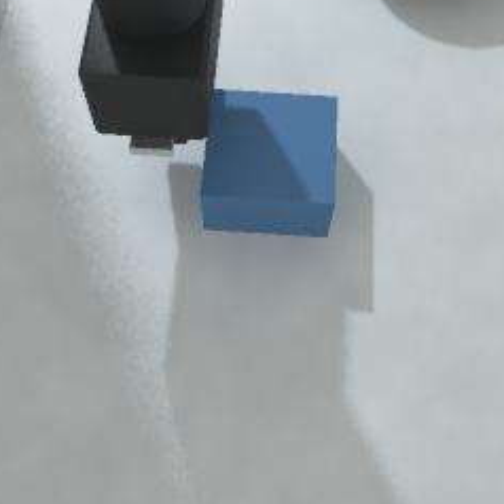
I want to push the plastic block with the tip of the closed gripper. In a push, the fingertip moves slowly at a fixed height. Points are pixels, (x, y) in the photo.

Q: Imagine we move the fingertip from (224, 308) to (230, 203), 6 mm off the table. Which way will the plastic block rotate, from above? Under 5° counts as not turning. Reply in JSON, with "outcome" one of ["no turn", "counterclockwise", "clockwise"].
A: {"outcome": "clockwise"}
